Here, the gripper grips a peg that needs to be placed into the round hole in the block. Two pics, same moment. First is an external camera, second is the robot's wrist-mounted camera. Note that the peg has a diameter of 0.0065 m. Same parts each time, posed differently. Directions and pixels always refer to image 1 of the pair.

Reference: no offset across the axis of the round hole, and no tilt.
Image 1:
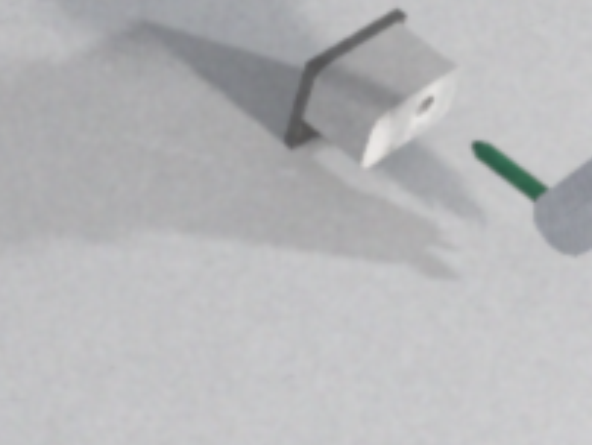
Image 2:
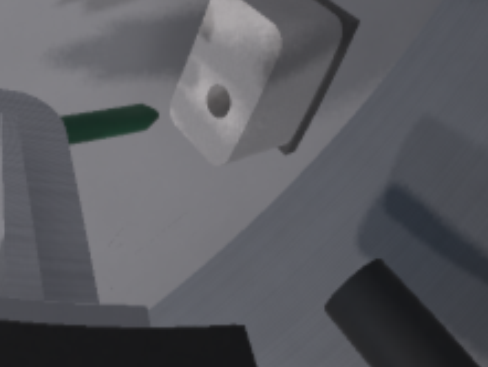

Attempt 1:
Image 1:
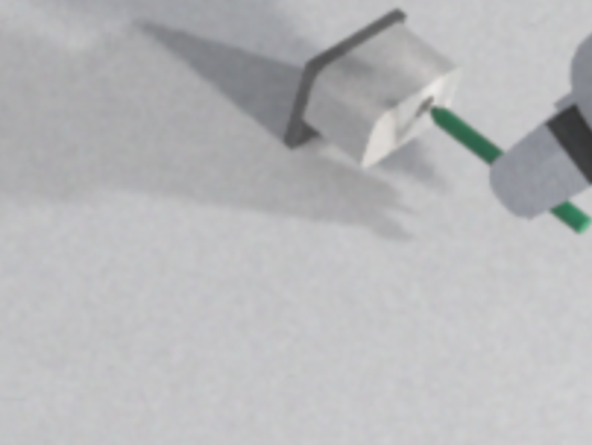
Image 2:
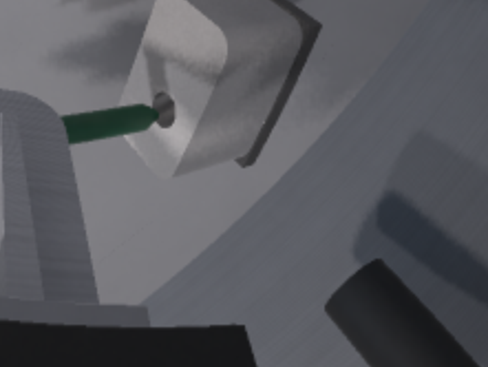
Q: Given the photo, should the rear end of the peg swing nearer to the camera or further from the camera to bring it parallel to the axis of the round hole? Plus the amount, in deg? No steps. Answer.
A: Nearer, 0.1°
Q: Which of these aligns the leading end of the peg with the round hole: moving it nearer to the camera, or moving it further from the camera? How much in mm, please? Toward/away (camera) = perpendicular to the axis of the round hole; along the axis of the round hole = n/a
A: Nearer, 0.5 mm
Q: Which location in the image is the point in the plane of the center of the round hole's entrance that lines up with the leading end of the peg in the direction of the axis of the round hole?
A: (426, 104)
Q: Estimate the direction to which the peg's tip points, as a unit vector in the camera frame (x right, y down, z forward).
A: [-0.60, -0.64, 0.48]

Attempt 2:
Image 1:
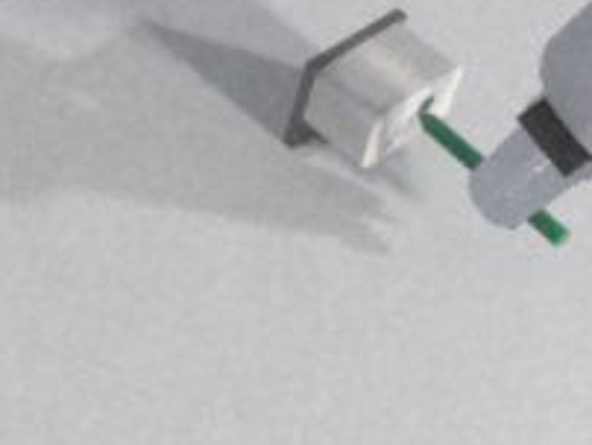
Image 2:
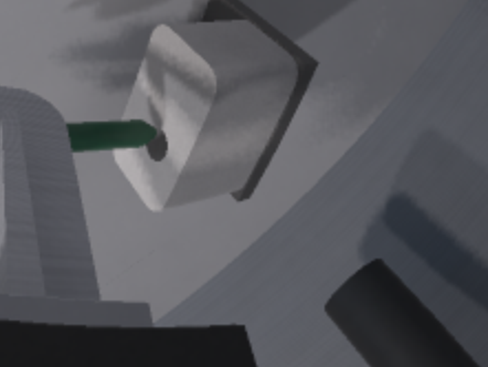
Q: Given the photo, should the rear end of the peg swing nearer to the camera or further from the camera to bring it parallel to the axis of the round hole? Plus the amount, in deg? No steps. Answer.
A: Further, 4.3°
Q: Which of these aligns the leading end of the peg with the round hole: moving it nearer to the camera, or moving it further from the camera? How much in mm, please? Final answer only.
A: Further, 1.6 mm
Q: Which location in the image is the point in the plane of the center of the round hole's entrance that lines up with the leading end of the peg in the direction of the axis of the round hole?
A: (417, 112)
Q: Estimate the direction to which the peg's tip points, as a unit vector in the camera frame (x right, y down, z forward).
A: [-0.52, -0.67, 0.52]

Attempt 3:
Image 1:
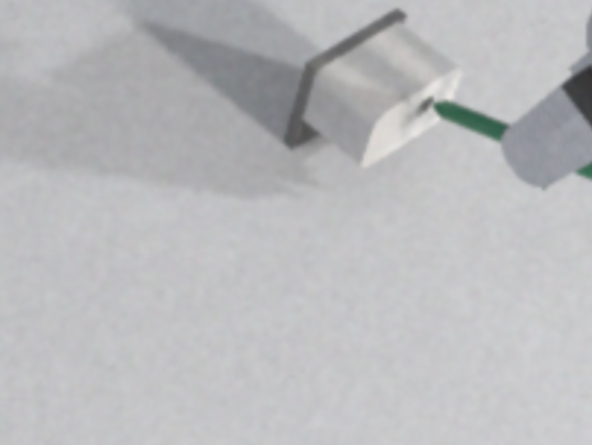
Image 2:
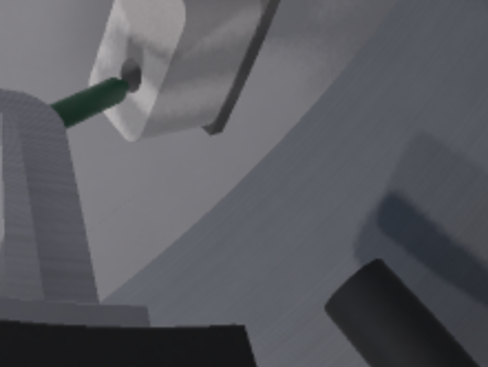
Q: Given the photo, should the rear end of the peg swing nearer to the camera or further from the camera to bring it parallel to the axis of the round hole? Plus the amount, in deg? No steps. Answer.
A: Further, 14.1°
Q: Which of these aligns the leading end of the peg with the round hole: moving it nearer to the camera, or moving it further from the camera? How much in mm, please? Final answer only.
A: Further, 0.8 mm
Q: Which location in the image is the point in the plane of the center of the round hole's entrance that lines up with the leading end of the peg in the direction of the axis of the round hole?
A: (428, 100)
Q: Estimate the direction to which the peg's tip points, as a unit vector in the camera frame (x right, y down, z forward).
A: [-0.56, -0.42, 0.71]

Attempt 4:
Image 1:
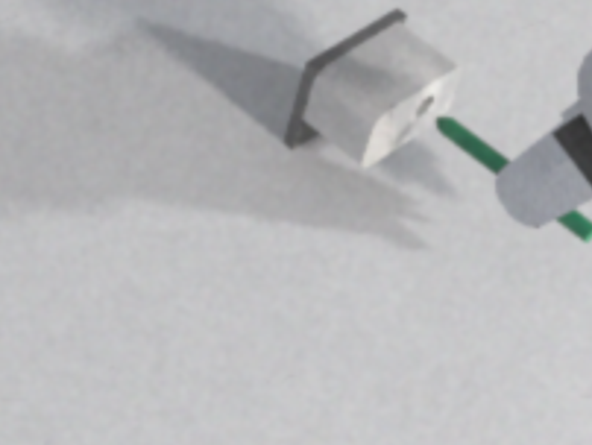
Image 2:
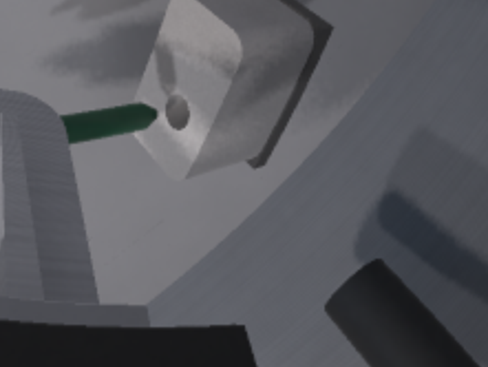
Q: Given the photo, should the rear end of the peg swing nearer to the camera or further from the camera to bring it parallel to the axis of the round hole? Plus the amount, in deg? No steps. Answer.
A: Further, 0.5°
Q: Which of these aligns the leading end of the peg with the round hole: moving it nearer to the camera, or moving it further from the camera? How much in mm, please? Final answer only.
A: Nearer, 1.7 mm
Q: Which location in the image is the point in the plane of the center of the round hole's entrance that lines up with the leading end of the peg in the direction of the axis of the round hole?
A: (424, 109)
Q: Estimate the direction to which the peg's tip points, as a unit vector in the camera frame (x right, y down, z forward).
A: [-0.60, -0.63, 0.49]
